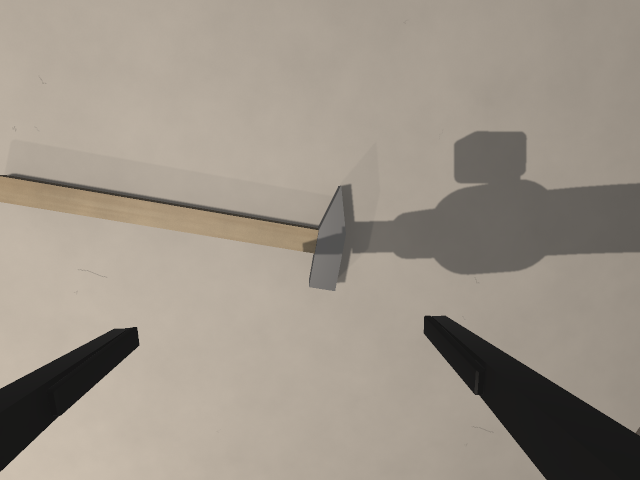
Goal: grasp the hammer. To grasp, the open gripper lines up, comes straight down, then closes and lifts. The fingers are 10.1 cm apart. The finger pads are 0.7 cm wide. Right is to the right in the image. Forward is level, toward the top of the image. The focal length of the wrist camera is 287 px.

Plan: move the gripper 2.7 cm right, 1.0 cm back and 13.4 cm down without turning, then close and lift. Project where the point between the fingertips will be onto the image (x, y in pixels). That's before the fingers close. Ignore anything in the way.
[331, 265]

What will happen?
It's held firmly, and lifts cleanly.
